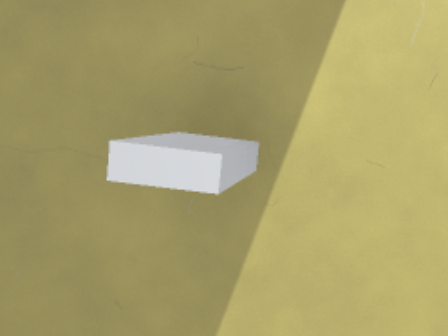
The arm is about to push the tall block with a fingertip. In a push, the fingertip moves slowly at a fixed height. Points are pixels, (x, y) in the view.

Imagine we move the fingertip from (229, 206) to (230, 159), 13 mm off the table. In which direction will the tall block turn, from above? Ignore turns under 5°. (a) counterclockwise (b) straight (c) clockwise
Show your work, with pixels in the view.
In the view, it goes mostly up.
The center of mass is at (195, 158). Projected to the push's height, it's at (210, 153).
The push's line passes right of the center of mass.
Pushing up, right of the center of mass, turns it counterclockwise.
Answer: a
